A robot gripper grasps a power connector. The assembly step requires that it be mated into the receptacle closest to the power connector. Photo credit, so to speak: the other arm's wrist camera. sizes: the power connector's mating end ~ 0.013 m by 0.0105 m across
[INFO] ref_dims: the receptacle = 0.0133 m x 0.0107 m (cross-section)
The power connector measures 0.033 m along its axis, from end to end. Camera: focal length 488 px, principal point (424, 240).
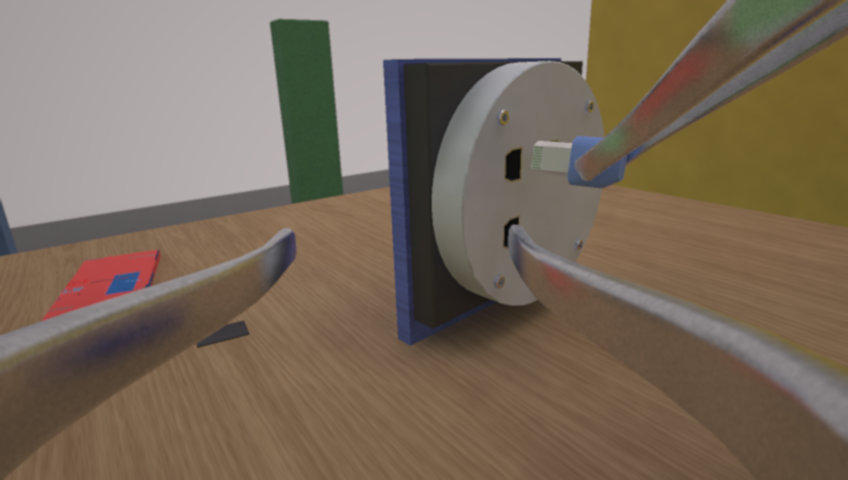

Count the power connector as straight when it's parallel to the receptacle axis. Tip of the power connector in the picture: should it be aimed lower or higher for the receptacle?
higher
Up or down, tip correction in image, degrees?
Up 2°
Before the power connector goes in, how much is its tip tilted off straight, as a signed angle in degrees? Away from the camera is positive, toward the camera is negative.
-13°
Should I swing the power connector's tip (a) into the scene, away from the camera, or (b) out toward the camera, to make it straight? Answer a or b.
a
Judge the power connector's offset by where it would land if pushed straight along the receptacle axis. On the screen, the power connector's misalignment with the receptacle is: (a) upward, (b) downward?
(a) upward
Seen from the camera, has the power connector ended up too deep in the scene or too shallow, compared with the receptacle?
Too shallow
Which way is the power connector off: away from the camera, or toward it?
toward
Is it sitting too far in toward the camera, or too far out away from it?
Too far in toward the camera
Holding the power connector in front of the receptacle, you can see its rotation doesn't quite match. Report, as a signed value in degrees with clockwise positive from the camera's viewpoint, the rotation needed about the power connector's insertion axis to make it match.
-10 degrees
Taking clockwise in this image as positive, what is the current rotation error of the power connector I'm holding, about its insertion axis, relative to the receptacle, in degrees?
+10°
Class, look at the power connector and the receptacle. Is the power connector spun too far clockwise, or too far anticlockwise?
clockwise
